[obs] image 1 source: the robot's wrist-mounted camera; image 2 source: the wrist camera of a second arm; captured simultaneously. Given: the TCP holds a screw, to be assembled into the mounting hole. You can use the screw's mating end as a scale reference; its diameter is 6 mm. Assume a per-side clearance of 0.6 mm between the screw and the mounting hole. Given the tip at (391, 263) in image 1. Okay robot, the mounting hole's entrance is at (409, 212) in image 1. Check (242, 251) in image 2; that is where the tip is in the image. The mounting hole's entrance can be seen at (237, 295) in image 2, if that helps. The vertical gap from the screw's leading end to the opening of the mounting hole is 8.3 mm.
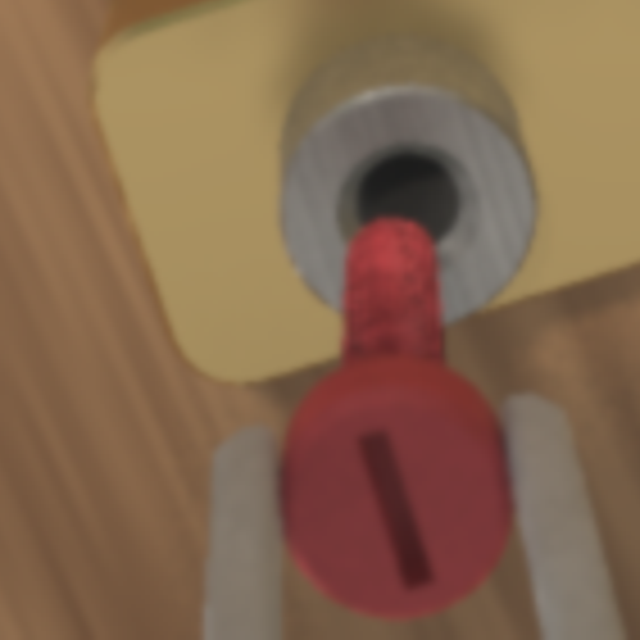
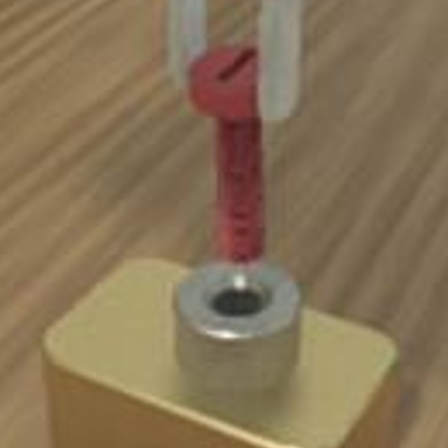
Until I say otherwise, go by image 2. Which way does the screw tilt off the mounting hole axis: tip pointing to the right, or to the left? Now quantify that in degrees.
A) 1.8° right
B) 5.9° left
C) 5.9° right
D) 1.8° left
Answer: A
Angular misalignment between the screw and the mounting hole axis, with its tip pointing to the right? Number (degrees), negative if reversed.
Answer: 1.8
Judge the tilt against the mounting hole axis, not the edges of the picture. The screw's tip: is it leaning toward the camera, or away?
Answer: away
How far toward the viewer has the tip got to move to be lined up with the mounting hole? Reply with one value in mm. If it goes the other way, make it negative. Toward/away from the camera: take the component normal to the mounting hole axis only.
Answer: -1.7
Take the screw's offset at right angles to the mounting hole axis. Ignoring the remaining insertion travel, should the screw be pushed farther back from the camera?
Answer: Yes.
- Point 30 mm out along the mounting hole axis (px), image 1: (443, 485)
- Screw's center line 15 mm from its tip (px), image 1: (393, 377)
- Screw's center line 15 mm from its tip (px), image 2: (239, 157)
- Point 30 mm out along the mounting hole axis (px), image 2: (239, 97)
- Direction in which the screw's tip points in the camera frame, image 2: [0.03, 0.79, 0.61]
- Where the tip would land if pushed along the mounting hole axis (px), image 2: (241, 303)
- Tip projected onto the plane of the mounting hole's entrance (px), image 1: (385, 202)
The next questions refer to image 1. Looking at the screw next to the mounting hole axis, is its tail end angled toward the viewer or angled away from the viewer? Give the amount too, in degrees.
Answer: 4.9° toward
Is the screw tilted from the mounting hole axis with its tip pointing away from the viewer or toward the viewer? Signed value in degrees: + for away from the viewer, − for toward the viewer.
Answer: 4.9
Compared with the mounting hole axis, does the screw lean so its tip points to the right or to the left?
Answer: Right
